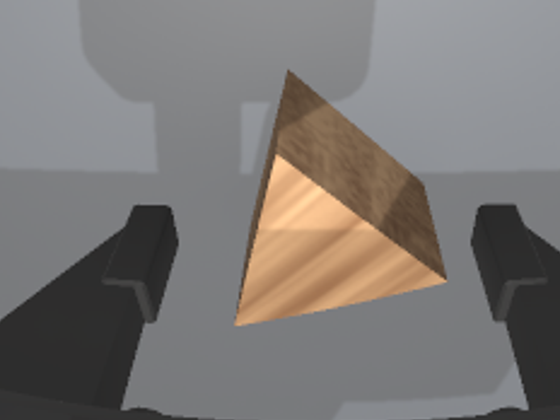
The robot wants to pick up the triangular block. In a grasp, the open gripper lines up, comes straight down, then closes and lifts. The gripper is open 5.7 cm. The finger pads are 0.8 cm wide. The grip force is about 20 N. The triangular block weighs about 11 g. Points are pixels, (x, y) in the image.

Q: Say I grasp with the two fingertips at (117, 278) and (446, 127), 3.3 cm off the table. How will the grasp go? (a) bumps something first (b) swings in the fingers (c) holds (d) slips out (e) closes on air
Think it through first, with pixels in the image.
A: Way in: clear.
Between the pads: nothing. They close 0.4 cm short of it.
Answer: e
